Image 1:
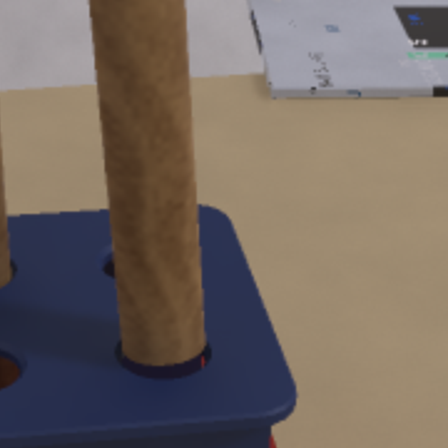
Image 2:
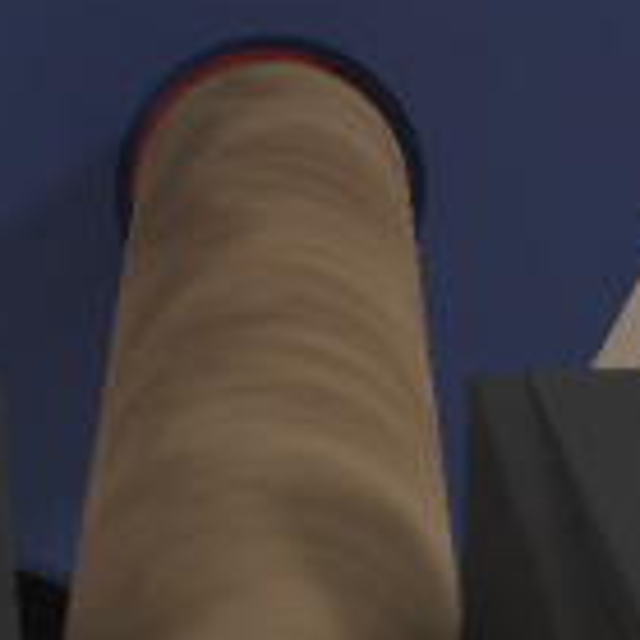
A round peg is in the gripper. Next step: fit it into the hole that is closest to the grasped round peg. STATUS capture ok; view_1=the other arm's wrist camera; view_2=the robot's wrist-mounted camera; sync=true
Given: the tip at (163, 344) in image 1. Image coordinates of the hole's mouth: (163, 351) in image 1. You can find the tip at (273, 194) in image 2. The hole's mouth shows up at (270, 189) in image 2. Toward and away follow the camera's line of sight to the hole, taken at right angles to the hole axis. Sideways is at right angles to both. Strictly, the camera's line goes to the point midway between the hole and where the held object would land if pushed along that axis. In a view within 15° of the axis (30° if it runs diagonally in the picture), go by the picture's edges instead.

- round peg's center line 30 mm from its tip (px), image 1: (144, 99)
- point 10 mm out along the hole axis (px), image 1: (163, 279)
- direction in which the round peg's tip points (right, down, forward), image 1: [0.07, 0.85, 0.53]
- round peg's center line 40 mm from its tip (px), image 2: (265, 565)
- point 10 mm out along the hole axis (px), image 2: (302, 258)
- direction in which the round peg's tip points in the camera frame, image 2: [0.11, -0.07, 0.99]
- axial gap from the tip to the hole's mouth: 1 mm
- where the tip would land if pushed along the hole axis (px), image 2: (270, 188)
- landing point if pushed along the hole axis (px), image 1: (163, 351)
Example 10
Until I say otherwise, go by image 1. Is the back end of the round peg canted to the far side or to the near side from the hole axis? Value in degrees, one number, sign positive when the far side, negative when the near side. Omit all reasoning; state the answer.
5
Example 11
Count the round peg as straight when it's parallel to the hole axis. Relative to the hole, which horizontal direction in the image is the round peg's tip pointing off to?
Right
